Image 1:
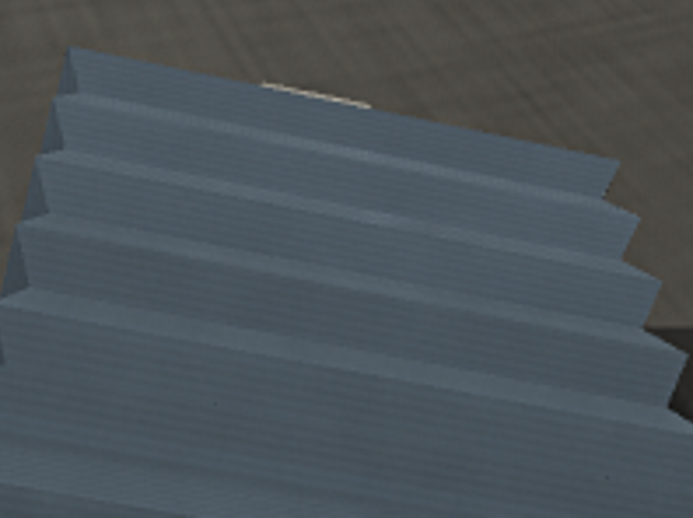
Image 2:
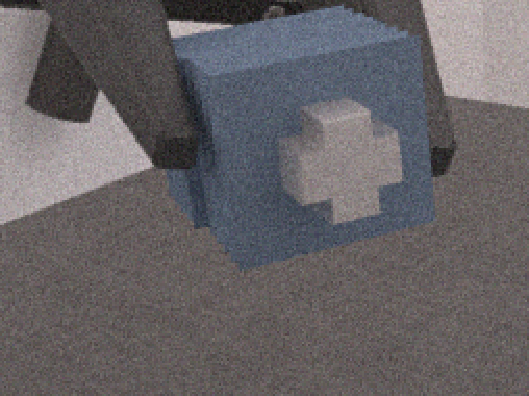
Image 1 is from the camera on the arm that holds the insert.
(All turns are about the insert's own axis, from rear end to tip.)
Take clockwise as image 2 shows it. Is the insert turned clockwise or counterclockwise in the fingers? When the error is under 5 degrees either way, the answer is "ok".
Counterclockwise

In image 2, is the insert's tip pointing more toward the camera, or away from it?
Toward
